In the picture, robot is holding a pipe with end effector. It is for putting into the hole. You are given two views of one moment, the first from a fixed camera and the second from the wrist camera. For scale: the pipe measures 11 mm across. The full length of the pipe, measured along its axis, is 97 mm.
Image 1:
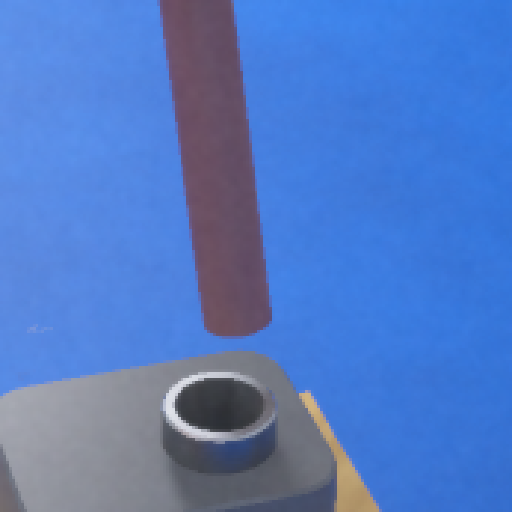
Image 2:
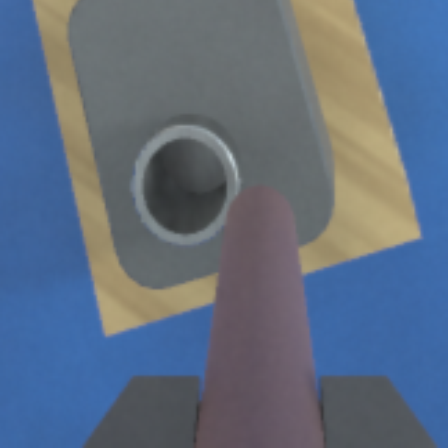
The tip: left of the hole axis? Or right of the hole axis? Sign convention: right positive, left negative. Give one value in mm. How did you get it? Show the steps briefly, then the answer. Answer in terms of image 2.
Tip at [259, 226], hole at [184, 185]
Gap along the axis ≈ 6.7 mm
Pushed straight in, it lands at [262, 209]
Its miss has a component of 81.8 px right
Scale that way ≈ 6.18 px/mm
Offset = 81.8 / 6.18 = 13.2 mm
Answer: 13.2
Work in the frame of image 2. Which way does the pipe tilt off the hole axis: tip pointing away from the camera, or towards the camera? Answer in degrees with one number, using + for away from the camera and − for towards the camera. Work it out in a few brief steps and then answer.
If it were straight, the pipe would be seen about 21° from end-on
It's seen about 13° from end-on
Its back end leans 21 - 13 = 8° towards the camera, so its tip points away from the camera
Answer: 8
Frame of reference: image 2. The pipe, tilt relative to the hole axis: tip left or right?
Left
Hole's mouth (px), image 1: [219, 404]
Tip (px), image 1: [238, 320]
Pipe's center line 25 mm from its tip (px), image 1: [219, 177]
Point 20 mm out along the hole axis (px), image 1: [219, 293]
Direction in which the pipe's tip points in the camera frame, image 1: [0.13, 0.92, 0.37]
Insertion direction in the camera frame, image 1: [0.00, 0.90, 0.44]
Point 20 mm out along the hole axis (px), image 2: [163, 237]
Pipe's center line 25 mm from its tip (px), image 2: [259, 280]
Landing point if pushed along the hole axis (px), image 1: [237, 355]
